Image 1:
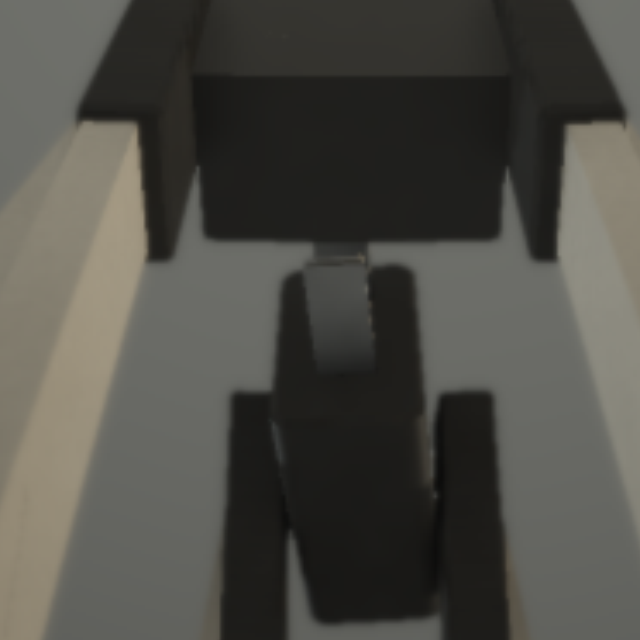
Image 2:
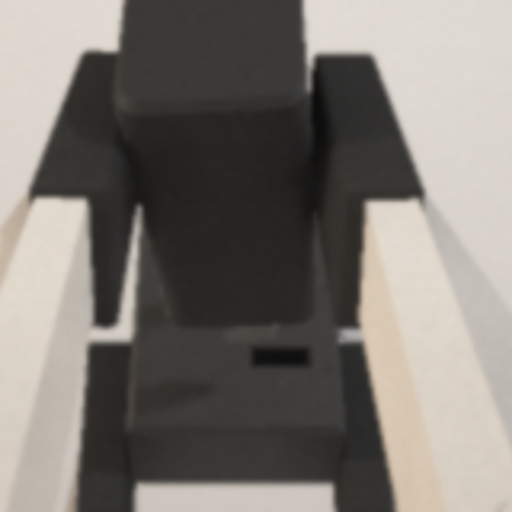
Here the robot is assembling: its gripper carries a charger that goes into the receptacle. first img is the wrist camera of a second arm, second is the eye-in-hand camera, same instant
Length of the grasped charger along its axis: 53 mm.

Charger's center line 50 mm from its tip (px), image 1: (371, 527)
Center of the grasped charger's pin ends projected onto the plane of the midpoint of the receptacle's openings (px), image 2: (249, 326)
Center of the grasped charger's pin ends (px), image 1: (333, 224)
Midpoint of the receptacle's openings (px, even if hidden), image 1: (295, 150)
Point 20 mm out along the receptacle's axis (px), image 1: (299, 298)
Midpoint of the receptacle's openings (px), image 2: (279, 315)
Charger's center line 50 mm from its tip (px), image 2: (214, 14)
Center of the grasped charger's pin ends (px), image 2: (250, 293)
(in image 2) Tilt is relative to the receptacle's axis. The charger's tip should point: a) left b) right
a
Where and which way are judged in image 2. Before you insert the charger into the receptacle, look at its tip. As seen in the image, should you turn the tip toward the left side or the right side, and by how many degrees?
The left side, 5 degrees
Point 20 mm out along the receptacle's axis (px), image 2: (285, 231)
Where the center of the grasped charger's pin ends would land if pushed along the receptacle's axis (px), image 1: (333, 158)
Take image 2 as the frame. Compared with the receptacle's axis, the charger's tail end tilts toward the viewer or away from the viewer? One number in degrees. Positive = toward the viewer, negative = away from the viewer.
1
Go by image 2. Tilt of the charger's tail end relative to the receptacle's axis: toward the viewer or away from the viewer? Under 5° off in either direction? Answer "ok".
ok
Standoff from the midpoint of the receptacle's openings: 8.3 mm
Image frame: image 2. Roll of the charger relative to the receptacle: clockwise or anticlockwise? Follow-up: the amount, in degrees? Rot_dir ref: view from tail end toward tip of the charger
0°
